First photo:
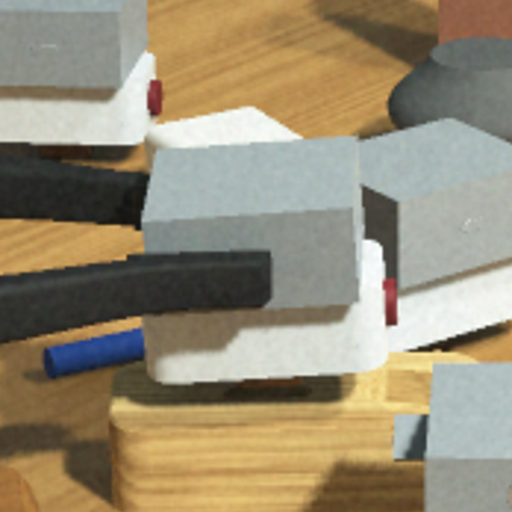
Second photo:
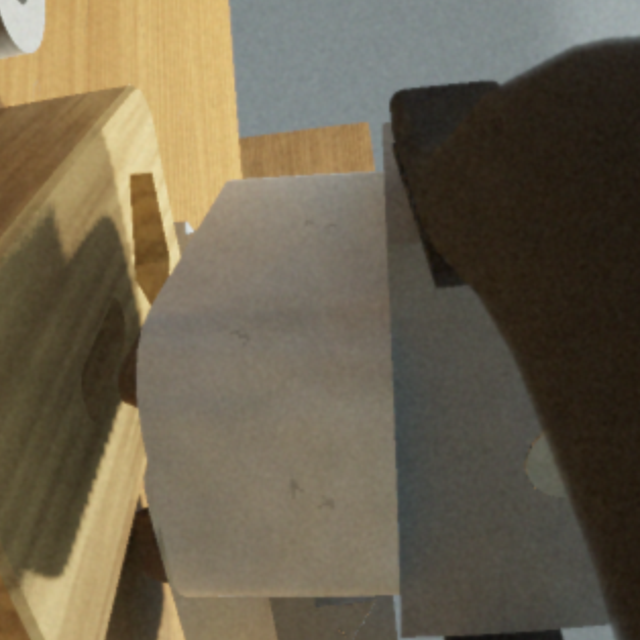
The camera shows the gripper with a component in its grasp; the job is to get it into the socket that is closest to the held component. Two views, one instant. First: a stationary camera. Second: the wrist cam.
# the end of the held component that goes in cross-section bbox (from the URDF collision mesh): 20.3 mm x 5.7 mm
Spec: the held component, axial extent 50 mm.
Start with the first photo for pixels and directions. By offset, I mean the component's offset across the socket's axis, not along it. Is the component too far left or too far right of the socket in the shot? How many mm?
Right, 1.0 mm

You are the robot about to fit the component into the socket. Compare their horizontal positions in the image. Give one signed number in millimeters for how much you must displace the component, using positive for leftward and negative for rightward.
+1.0 mm

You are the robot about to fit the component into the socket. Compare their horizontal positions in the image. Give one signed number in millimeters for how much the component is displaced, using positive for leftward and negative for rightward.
-1.0 mm

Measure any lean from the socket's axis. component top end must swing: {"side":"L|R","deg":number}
{"side":"R","deg":4}

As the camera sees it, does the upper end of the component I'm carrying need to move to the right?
Yes

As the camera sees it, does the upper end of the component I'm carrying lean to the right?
No

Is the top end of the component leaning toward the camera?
Yes

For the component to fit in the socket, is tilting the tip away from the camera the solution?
No

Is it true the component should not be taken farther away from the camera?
No

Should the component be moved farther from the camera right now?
Yes

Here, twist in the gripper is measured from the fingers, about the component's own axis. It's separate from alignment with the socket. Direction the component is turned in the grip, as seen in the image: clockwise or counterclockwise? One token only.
clockwise

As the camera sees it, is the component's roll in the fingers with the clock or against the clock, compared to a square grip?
with the clock

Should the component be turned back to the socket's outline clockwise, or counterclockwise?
counterclockwise

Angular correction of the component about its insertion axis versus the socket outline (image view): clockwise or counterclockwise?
counterclockwise
